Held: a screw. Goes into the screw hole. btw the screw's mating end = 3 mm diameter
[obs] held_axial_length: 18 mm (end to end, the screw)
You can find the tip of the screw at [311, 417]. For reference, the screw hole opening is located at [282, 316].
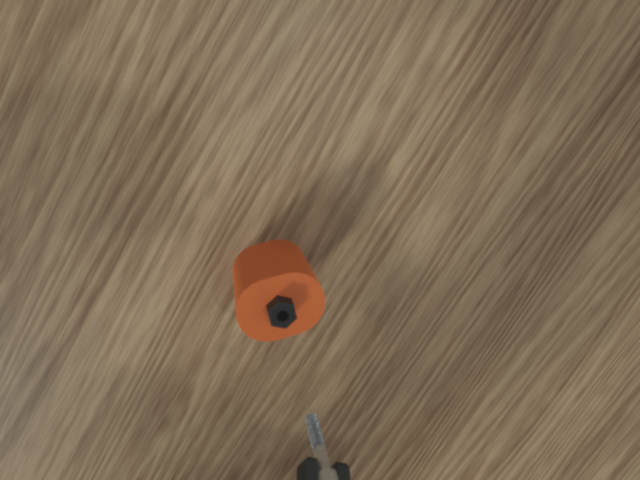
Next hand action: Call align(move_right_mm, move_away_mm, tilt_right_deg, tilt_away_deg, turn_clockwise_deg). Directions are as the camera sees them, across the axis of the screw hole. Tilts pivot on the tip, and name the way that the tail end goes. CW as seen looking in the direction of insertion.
align(0.2, -8.8, 2, -9, 0)
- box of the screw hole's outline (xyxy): [276, 310, 288, 321]
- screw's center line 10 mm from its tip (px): [320, 455]
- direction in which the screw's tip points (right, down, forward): [-0.22, -0.45, 0.87]
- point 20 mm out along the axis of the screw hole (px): [293, 352]
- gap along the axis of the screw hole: 35 mm
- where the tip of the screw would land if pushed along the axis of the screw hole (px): [288, 339]
